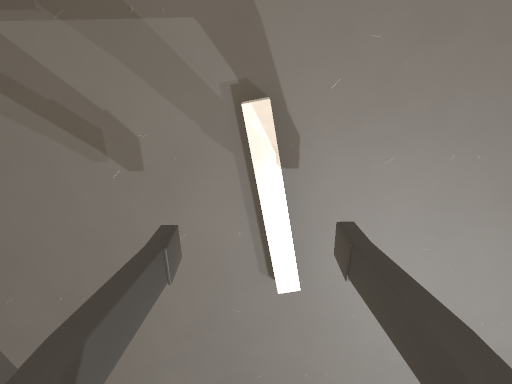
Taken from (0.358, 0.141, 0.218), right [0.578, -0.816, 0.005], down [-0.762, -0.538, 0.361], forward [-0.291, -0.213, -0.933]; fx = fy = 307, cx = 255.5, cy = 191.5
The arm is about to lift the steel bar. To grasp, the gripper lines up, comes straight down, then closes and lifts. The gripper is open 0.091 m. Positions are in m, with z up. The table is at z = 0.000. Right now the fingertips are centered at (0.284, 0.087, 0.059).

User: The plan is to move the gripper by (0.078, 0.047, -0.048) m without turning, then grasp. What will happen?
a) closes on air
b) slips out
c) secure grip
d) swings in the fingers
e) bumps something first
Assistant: a

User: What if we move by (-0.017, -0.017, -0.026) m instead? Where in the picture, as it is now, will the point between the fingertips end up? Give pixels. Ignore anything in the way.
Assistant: (262, 250)

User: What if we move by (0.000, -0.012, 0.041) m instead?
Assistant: (279, 296)

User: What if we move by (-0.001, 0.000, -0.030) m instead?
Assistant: (256, 218)

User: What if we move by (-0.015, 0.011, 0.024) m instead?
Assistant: (223, 272)

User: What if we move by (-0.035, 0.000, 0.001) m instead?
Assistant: (224, 281)

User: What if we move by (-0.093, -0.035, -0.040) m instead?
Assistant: (226, 317)

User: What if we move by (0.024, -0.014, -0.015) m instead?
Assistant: (298, 210)
